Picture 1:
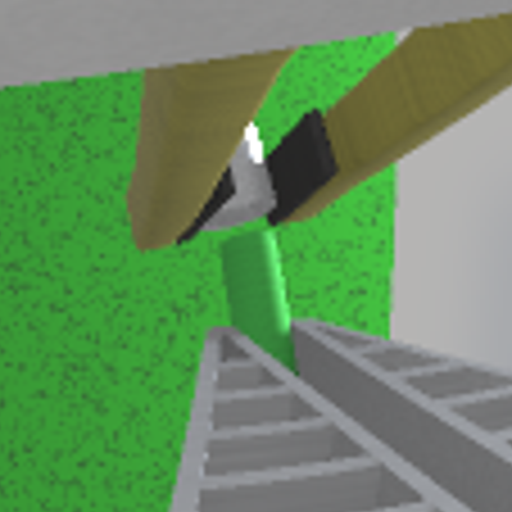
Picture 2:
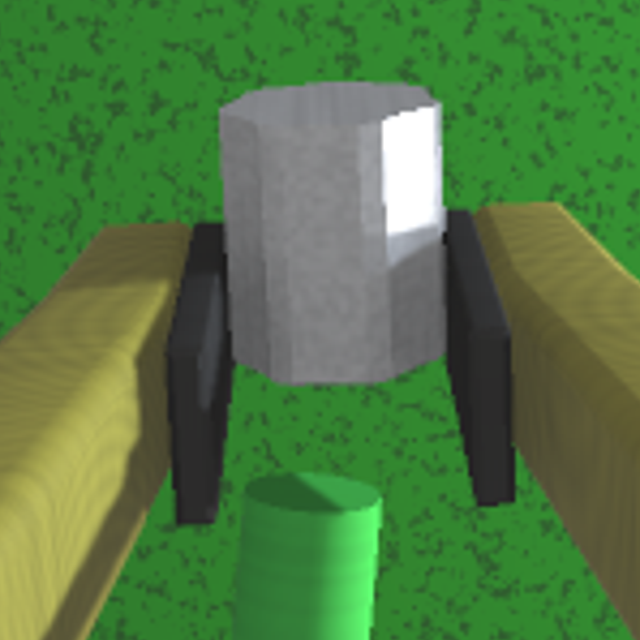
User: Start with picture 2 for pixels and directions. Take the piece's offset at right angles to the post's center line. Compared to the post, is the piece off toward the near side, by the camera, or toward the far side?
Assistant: Toward the far side, 7.6 mm.
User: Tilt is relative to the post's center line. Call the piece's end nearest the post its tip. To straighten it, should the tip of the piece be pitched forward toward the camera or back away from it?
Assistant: The tip should be pitched forward toward the camera.
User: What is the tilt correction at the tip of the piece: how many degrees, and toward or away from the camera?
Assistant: 8° toward the camera
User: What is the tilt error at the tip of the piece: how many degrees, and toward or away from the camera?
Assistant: 8° away from the camera
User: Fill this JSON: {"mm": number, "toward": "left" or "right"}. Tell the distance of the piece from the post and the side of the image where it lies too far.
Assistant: {"mm": 1.1, "toward": "right"}
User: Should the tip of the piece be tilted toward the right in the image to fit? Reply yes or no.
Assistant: no
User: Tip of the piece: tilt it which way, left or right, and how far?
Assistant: 7° to the left
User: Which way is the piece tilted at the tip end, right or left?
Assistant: Right
